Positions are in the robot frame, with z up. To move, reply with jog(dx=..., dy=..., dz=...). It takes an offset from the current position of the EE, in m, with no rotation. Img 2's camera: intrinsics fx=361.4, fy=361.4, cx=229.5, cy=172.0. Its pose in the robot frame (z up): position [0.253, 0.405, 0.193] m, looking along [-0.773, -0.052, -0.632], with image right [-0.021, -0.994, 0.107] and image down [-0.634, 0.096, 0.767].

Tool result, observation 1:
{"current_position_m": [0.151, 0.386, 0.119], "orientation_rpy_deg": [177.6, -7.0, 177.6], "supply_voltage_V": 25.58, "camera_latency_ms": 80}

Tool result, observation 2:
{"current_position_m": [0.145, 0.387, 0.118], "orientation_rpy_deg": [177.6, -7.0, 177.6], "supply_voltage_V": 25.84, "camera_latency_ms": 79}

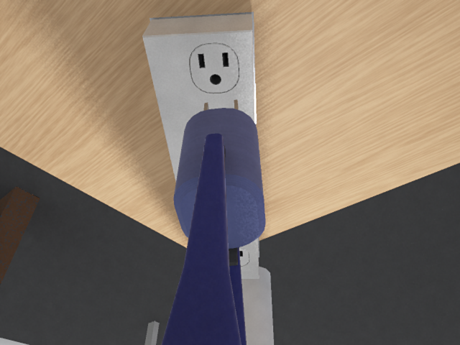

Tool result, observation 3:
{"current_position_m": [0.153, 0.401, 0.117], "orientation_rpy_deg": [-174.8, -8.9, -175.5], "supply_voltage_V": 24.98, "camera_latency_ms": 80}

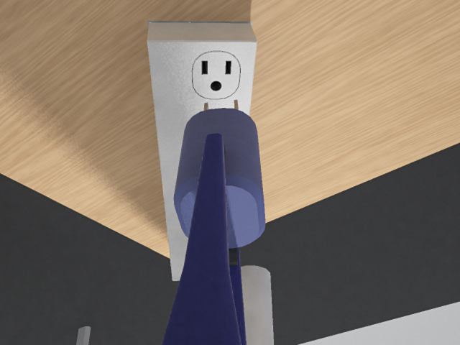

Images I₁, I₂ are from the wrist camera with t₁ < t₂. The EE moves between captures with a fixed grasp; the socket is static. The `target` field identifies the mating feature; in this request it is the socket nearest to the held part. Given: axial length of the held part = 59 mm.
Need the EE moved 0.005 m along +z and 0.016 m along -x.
jog(dx=-0.016, dy=0.000, dz=0.005)
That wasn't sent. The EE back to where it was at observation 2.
jog(dx=-0.008, dy=-0.014, dz=0.001)
